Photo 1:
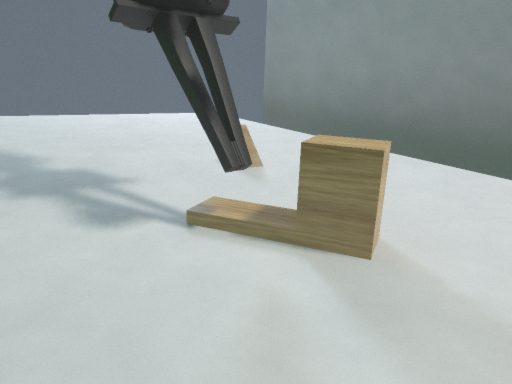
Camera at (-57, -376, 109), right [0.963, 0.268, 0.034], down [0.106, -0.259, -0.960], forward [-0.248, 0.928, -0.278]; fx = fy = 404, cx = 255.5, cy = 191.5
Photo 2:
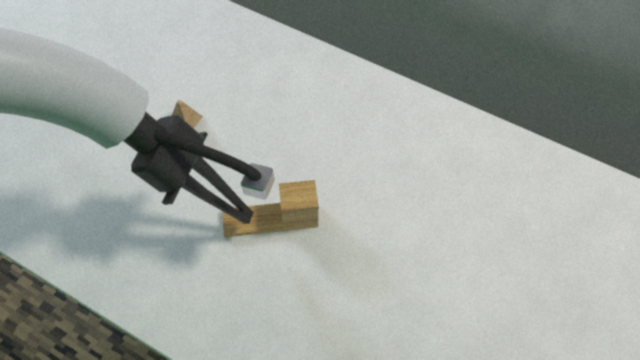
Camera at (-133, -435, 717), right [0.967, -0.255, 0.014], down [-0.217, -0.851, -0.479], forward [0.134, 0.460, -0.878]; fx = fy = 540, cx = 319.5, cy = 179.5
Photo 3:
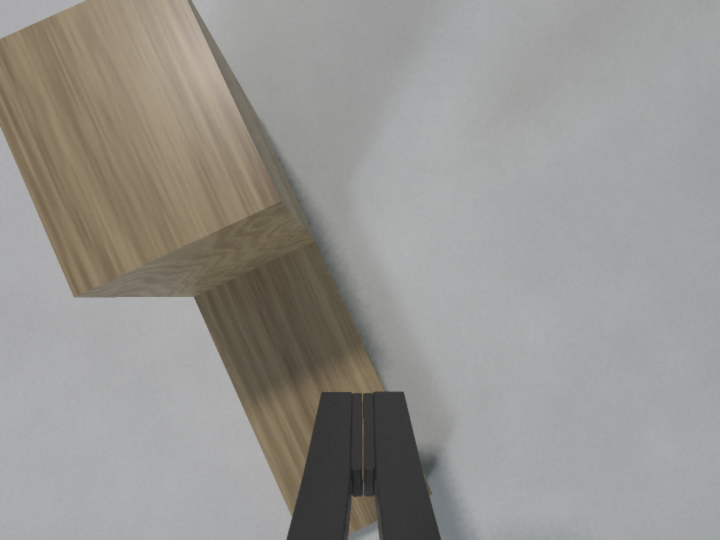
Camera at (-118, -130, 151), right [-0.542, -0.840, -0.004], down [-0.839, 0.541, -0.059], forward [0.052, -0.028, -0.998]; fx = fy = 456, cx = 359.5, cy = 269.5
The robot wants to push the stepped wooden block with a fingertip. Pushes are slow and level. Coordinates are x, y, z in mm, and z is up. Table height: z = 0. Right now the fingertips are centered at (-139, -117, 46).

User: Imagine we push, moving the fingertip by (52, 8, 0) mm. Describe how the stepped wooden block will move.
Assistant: It slides along with almost no turn.

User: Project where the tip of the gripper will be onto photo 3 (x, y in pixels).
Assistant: (212, 231)

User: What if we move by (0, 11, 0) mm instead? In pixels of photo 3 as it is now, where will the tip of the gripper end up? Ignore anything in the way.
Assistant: (320, 434)

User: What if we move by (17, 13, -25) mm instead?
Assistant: (290, 361)

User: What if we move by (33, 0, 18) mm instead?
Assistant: (269, 282)

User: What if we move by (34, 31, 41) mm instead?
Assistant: (42, 389)

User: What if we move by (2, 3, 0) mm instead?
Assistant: (348, 407)
